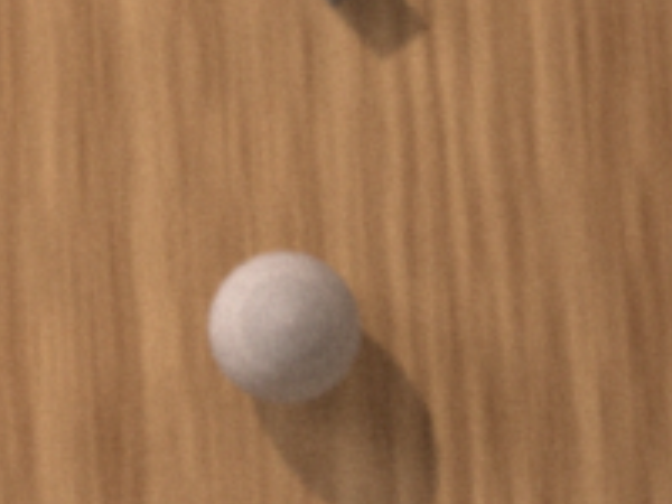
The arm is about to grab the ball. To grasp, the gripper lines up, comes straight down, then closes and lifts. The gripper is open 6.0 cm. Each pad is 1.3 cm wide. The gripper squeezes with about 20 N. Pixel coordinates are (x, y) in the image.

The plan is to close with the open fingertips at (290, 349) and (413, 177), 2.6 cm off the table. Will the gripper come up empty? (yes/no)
yes
